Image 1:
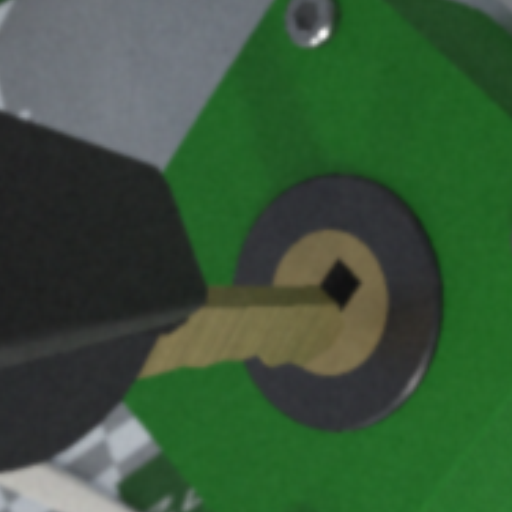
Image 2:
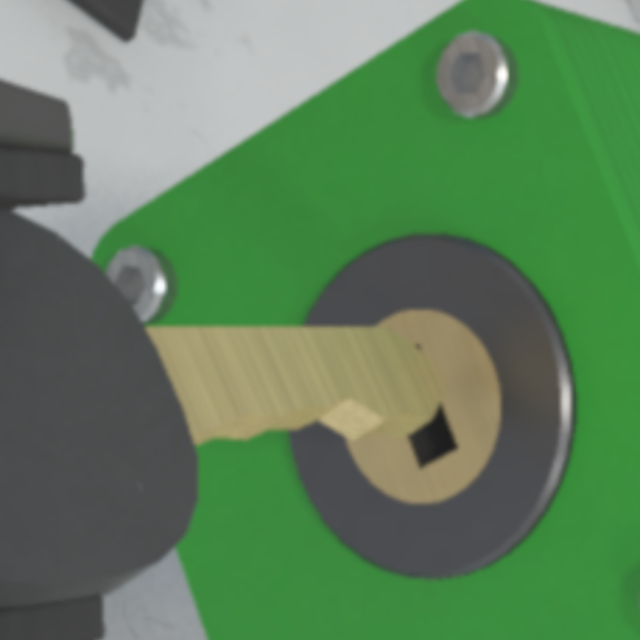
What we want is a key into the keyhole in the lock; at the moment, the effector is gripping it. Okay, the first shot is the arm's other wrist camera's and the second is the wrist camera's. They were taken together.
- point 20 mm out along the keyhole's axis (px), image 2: (199, 411)
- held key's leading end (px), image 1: (329, 326)
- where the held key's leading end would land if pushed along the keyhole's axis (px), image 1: (351, 326)
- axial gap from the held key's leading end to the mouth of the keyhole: 3.3 mm
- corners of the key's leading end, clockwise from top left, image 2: (403, 380), (433, 360), (447, 388), (416, 408)
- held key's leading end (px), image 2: (425, 384)
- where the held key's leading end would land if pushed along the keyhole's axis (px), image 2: (456, 384)
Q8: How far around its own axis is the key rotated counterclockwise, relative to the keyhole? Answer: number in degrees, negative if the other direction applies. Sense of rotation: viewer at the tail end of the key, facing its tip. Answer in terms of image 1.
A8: 4
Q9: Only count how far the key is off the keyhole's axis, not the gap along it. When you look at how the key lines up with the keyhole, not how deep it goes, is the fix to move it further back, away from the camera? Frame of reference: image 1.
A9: Yes
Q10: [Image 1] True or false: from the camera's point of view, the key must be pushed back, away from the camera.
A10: True
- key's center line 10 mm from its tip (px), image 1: (256, 330)
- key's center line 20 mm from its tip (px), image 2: (200, 393)
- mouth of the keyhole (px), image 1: (327, 302)
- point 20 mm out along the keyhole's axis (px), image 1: (179, 301)
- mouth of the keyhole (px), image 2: (419, 406)
